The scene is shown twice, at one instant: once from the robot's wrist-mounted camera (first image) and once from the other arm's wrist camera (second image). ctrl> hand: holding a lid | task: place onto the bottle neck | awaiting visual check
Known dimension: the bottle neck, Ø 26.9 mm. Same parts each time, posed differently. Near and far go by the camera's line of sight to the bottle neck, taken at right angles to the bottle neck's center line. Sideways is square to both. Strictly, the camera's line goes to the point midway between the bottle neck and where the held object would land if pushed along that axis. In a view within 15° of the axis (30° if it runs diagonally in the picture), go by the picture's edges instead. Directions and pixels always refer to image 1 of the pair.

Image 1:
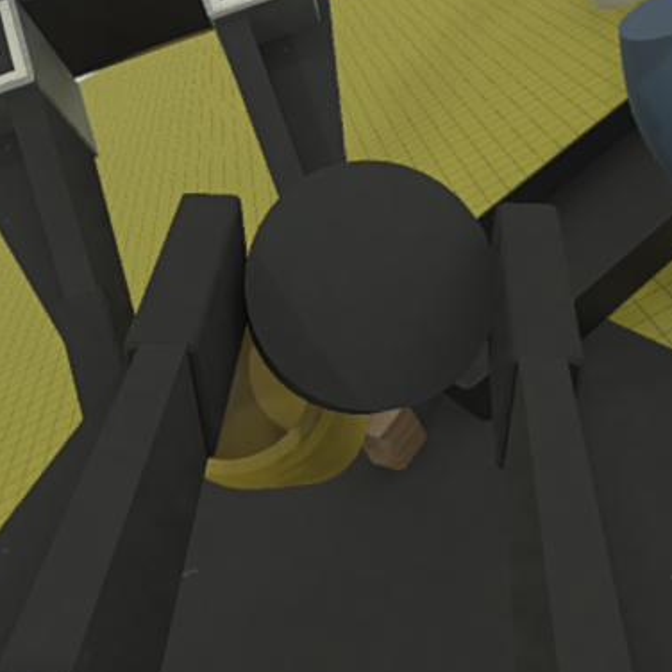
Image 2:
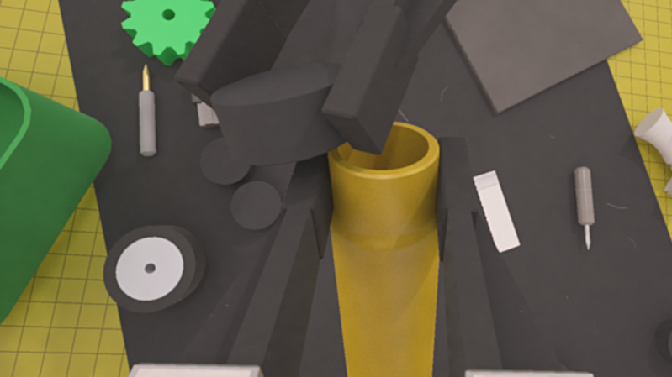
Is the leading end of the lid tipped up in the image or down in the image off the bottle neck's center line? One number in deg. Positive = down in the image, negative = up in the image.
-2
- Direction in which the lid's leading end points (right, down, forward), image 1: [-0.17, 0.22, 0.96]

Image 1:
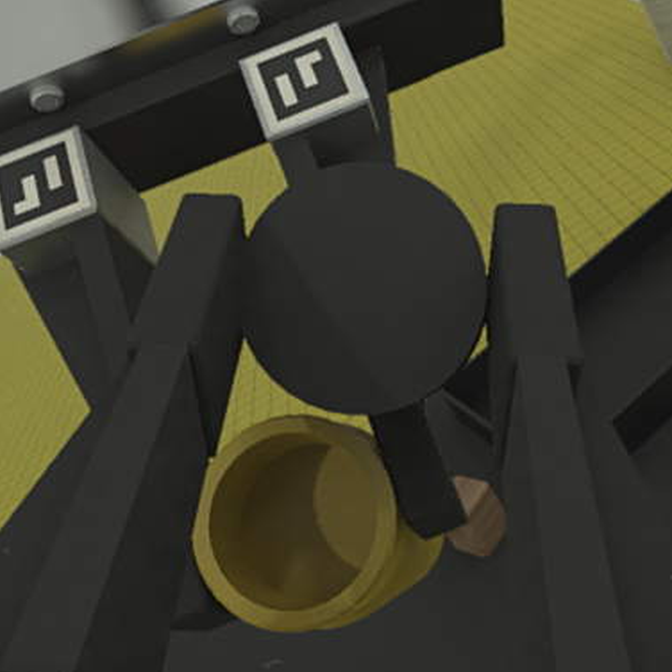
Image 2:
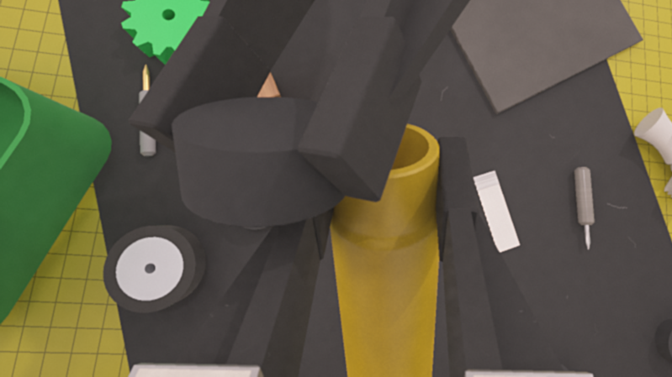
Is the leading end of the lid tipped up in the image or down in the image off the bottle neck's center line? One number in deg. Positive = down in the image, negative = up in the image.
-10
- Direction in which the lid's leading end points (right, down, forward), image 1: [0.11, 0.15, 0.98]

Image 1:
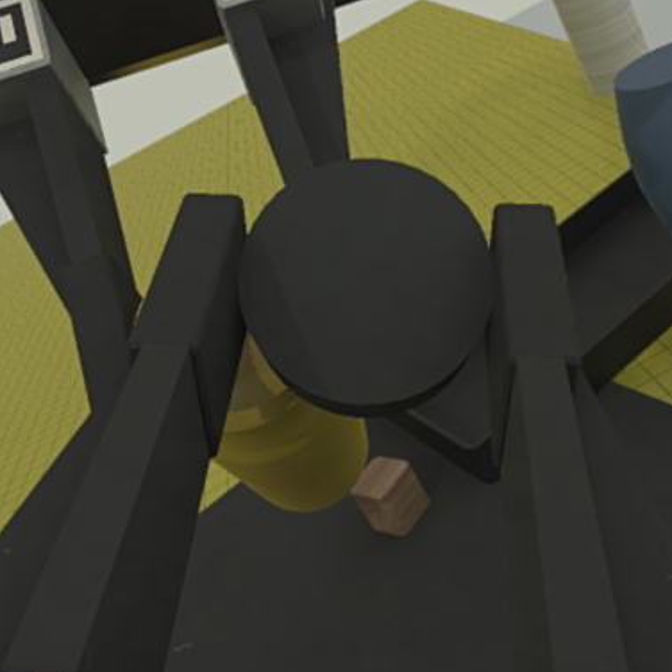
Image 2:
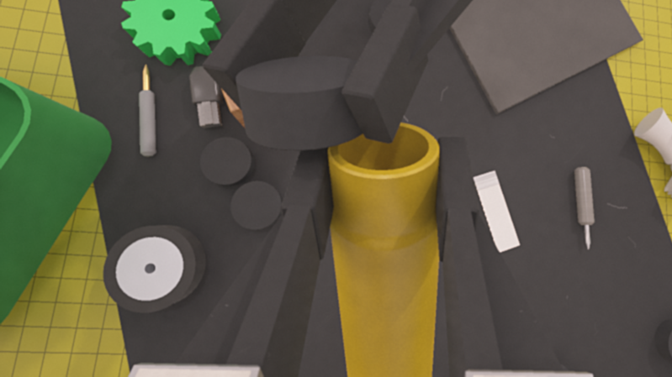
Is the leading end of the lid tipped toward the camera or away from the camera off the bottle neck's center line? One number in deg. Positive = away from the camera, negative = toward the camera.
4
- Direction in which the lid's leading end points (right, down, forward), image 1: [-0.03, 0.31, 0.95]
